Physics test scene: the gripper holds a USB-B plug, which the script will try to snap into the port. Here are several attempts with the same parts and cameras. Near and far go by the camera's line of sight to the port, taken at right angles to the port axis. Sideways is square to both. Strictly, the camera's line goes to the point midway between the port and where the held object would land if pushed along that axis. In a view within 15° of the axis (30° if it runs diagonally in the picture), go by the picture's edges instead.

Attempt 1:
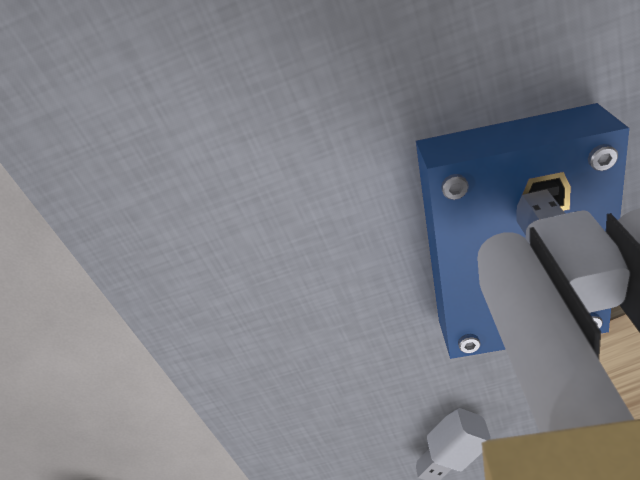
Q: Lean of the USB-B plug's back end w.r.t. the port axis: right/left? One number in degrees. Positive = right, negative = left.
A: 0.1
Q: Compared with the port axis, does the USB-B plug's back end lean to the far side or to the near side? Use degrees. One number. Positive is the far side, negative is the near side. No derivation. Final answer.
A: 6.1
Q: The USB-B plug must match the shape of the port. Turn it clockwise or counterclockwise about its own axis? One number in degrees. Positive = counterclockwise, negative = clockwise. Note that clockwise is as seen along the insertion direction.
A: 0.0
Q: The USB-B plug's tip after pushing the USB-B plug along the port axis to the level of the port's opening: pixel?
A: [532, 203]
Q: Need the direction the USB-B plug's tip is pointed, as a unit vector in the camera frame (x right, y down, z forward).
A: [-0.09, -0.61, 0.78]
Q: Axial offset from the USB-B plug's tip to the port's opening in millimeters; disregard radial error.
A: 1 mm

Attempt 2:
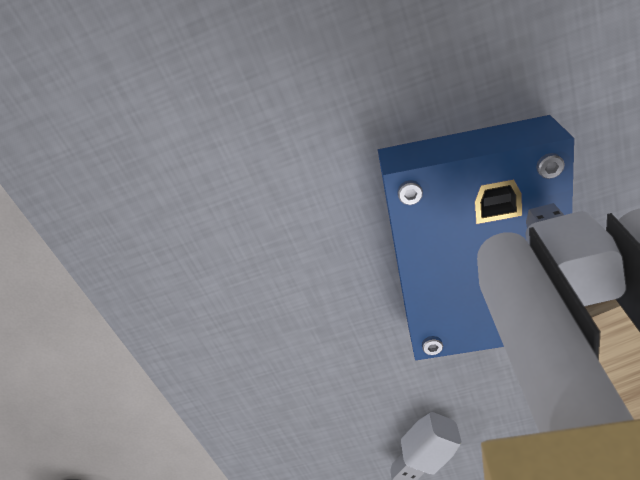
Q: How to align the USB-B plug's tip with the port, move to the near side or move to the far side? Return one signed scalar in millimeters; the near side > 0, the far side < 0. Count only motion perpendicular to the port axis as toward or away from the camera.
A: 7
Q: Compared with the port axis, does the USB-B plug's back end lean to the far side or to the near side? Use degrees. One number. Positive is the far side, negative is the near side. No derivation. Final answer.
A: -8.4
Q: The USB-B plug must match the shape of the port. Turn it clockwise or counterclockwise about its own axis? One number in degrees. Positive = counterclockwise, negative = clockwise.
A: -6.3
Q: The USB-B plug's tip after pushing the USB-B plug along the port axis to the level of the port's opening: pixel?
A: [536, 209]
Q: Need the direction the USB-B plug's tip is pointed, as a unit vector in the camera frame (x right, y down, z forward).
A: [0.07, -0.42, 0.91]
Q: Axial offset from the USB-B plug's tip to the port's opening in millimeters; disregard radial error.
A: 5 mm

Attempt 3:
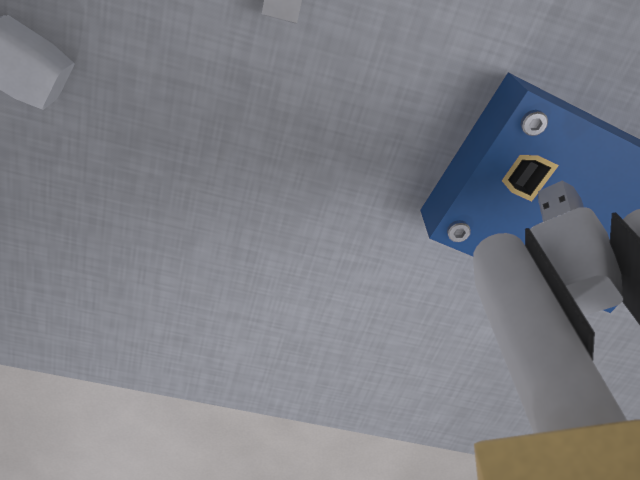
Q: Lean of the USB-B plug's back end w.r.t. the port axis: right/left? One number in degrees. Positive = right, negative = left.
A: -14.6
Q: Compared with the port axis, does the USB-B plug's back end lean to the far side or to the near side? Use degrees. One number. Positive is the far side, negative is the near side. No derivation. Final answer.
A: 6.0
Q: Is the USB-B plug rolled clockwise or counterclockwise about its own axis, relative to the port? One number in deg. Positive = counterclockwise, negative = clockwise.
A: -25.4
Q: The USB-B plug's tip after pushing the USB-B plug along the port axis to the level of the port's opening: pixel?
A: [538, 172]
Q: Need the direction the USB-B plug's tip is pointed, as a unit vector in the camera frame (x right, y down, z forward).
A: [0.12, -0.72, 0.69]
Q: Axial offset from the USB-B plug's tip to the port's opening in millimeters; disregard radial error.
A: 12 mm

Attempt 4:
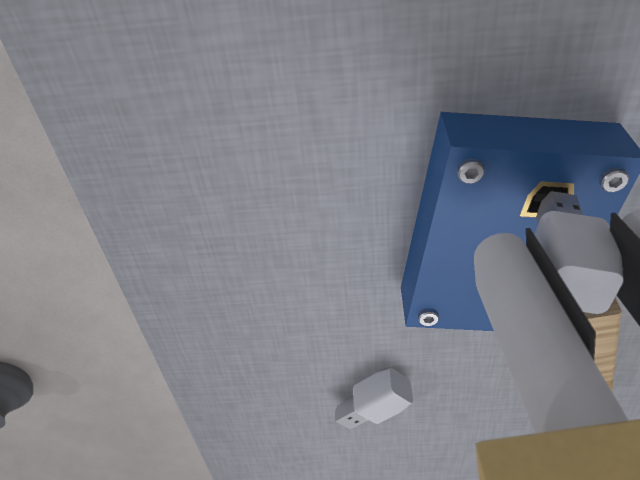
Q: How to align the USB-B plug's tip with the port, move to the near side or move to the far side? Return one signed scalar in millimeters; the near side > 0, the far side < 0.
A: 1
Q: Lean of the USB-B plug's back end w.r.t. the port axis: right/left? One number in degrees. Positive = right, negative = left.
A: -5.2
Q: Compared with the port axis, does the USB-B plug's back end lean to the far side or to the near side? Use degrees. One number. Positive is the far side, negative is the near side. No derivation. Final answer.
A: -9.3
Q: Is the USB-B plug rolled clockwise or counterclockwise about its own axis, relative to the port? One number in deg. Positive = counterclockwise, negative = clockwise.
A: 0.1
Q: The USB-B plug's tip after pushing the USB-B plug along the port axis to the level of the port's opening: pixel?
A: [555, 200]
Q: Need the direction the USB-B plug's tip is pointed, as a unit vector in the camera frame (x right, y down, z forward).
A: [0.18, -0.59, 0.79]
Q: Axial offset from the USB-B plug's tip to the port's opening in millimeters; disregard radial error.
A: 2 mm

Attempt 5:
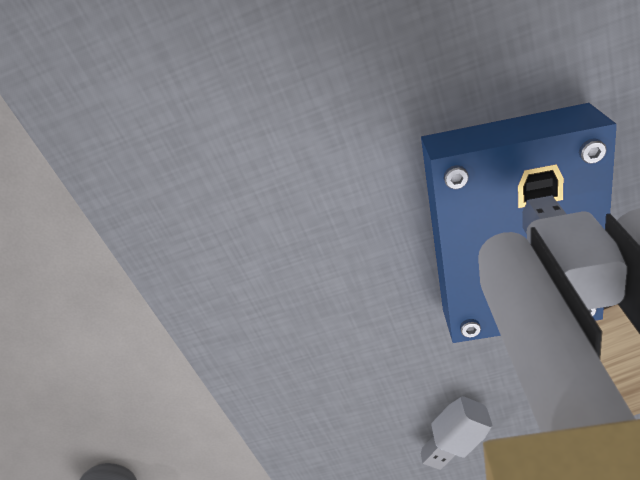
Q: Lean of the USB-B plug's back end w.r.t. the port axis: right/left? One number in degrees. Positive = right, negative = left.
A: 0.0
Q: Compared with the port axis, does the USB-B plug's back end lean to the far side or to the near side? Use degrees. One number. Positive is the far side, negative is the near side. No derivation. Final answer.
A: 0.0
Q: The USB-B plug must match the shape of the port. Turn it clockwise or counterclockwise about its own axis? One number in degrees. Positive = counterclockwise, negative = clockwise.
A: 0.0
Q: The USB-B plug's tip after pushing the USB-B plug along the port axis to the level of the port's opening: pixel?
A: [524, 189]
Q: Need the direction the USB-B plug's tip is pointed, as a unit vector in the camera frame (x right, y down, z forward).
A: [0.00, -0.53, 0.85]
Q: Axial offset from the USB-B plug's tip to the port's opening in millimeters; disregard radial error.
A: 11 mm

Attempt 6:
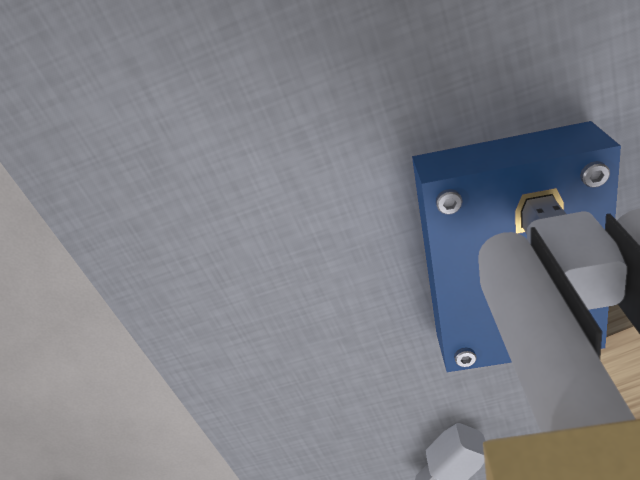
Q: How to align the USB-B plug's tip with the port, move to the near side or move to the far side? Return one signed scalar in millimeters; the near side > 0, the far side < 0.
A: 0
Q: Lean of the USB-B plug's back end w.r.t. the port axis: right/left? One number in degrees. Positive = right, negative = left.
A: 0.0
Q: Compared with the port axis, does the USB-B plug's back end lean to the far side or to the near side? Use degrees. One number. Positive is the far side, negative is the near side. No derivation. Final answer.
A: 0.0
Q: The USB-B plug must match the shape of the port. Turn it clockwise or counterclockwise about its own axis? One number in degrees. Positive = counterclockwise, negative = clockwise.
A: 0.0
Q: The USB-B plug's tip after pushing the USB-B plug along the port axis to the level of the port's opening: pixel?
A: [539, 210]
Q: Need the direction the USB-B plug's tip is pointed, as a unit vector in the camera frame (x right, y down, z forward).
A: [0.00, -0.53, 0.85]
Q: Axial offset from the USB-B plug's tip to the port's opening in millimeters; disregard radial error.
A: 0 mm

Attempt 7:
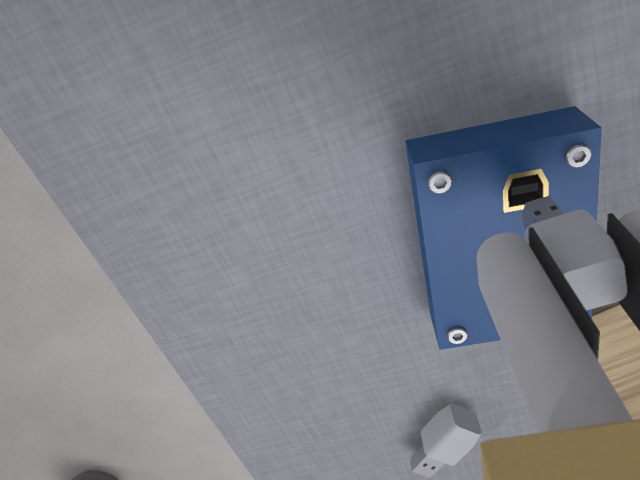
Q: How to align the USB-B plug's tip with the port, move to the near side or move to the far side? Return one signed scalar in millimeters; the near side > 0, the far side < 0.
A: 1
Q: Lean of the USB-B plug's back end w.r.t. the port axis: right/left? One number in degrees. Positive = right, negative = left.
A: 0.2
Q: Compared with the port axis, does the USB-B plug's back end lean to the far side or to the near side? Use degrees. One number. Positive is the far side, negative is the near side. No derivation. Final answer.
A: -0.2
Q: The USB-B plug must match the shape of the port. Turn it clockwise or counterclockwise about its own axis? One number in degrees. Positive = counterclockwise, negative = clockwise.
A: -8.8
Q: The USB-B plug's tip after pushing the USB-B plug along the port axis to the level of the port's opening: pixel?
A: [527, 194]
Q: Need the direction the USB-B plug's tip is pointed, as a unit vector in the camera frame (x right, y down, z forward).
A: [0.00, -0.52, 0.85]
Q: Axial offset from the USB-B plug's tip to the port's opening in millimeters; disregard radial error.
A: 9 mm

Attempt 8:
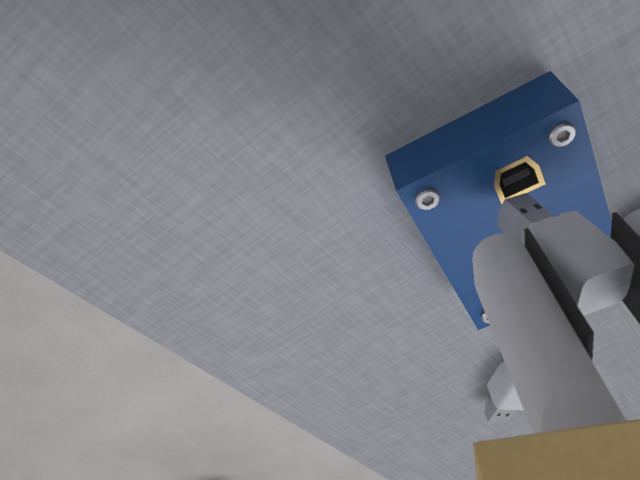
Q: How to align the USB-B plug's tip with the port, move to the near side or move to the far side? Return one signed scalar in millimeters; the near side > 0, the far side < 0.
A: 1
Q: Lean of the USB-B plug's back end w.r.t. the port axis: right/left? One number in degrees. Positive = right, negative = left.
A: 13.4
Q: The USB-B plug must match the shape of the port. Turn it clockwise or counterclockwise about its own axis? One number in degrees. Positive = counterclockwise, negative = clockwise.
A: 23.8
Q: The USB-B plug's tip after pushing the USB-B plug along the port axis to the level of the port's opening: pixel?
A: [502, 190]
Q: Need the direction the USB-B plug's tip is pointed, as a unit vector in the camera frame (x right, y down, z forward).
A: [-0.33, -0.57, 0.75]
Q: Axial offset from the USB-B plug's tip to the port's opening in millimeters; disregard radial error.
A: 7 mm
